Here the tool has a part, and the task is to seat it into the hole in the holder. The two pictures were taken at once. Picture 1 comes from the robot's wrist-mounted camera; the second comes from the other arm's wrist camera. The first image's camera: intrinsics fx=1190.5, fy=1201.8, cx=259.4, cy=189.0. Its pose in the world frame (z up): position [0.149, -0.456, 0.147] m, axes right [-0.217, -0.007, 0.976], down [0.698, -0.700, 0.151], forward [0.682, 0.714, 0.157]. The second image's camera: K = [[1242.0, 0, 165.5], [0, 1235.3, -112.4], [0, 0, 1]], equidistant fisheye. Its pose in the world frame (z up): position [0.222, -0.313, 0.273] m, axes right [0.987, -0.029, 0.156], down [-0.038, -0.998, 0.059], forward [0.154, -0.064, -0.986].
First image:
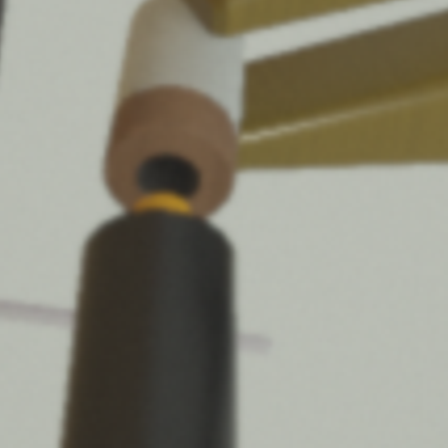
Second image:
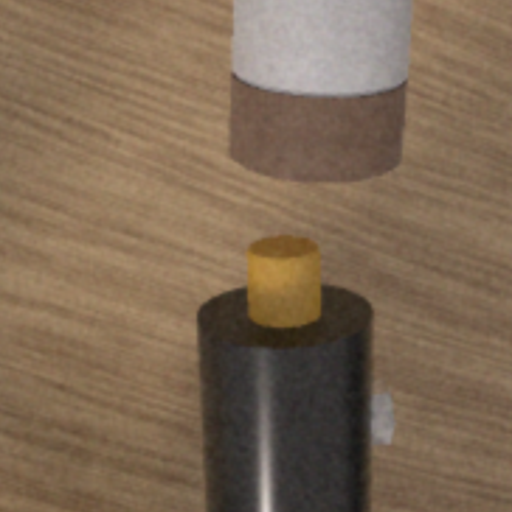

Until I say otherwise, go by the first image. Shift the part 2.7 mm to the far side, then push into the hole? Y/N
No. Swing the part's tail end 3.2° left and 3.9° to the near side, pivoting on its tip. Then make that move, and guide it straight in.
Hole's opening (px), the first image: [168, 178]
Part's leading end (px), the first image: [161, 215]
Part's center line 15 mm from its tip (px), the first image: [156, 315]
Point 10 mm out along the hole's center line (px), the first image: [161, 233]
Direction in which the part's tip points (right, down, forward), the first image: [-0.02, -0.71, 0.70]
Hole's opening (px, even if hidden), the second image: [315, 156]
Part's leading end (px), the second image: [283, 246]
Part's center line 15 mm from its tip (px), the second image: [286, 379]
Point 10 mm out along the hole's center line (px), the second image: [309, 249]
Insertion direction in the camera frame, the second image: [0.03, -0.99, -0.10]
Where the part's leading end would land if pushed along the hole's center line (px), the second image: [288, 156]
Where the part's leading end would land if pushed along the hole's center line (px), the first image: [168, 162]
